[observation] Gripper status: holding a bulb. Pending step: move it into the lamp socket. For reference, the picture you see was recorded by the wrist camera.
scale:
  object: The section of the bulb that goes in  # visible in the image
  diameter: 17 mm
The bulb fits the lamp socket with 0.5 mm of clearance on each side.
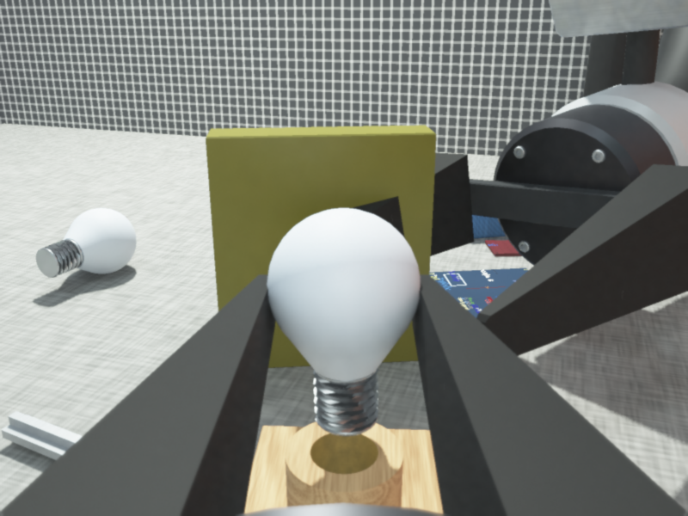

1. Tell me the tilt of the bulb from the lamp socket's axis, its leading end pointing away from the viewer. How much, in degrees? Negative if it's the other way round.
1

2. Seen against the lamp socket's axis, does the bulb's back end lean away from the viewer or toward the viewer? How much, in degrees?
1° toward

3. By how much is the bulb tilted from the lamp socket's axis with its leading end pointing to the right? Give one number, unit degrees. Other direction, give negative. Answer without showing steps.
1

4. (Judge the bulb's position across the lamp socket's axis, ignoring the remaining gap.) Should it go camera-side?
Yes.

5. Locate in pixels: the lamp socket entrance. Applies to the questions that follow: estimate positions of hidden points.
(344, 451)

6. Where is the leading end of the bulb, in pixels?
(346, 418)

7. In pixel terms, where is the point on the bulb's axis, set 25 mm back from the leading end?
(344, 334)

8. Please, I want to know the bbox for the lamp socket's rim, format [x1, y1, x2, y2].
[310, 431, 378, 474]

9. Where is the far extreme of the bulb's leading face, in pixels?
(346, 402)

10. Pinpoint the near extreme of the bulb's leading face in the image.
(346, 436)

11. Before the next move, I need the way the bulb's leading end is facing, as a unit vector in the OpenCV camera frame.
[0.02, 0.93, 0.37]

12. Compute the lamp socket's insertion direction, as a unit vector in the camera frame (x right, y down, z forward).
[0.00, 0.93, 0.36]

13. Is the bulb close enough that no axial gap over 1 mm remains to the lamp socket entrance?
No

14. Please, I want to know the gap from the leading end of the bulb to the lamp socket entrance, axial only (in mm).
7.1

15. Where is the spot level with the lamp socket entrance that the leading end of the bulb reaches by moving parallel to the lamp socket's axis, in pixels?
(346, 440)

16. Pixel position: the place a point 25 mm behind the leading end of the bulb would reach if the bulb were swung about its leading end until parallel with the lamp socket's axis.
(347, 334)

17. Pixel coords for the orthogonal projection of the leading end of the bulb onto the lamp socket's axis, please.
(344, 429)

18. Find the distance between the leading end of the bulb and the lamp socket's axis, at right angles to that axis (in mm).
4.7
